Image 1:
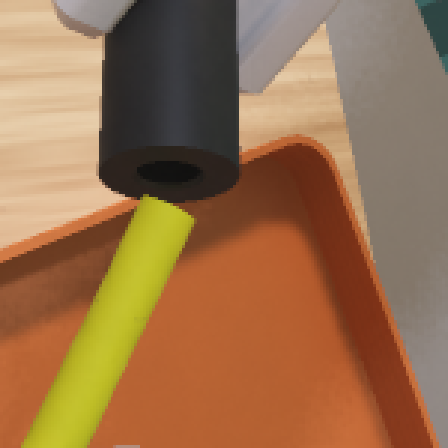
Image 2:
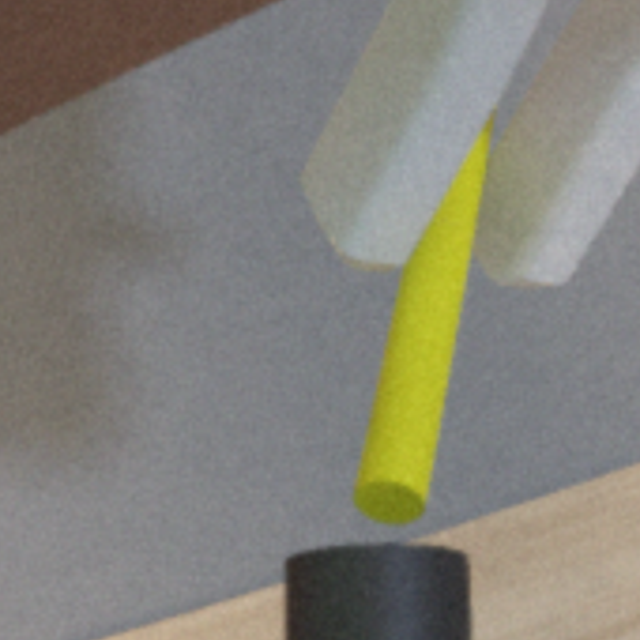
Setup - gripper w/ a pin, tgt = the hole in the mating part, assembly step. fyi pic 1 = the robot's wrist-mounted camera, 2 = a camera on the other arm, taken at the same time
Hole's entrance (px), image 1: (168, 175)
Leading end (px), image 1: (169, 208)
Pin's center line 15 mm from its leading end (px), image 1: (91, 370)
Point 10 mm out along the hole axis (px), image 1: (166, 285)
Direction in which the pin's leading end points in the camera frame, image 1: [0.44, -0.87, 0.23]
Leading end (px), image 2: (388, 503)
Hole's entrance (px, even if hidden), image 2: (376, 561)
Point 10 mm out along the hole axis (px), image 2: (372, 417)
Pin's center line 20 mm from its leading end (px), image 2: (430, 291)
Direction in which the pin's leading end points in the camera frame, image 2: [-0.15, 0.69, -0.71]
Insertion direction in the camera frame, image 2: [0.03, 0.93, -0.37]
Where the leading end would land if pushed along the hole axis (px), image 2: (390, 557)
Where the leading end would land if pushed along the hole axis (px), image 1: (169, 168)

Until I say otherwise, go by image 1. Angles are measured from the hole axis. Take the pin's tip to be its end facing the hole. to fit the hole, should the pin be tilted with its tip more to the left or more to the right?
left

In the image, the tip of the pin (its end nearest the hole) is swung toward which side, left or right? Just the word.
right

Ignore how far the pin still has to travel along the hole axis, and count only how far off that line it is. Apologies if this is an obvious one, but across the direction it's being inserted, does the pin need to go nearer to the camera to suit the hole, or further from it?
further

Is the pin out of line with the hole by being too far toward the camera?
Yes

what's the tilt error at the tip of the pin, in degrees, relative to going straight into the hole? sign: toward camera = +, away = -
+11.7°

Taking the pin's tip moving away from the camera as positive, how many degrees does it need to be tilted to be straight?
11.7°
